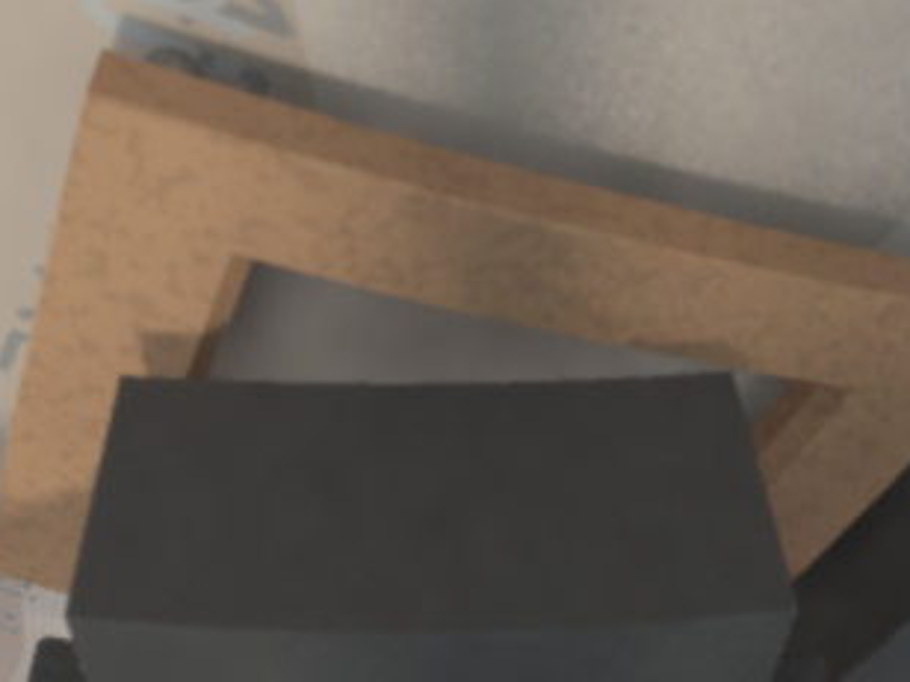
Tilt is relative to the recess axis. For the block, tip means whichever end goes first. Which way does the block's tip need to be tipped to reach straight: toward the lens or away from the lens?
Toward the lens, by 5.4°.

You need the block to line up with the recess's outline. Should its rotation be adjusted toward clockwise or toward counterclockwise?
It should be adjusted toward clockwise.

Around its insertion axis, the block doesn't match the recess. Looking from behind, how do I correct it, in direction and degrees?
Clockwise by 18.6°

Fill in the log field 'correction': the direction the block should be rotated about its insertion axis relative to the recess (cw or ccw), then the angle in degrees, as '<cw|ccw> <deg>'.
cw 18.6

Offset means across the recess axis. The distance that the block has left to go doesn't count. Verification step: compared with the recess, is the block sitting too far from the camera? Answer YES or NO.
NO

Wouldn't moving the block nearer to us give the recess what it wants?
No

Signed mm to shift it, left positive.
-2.2 mm

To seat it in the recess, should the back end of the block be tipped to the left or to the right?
left

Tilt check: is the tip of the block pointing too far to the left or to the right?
left
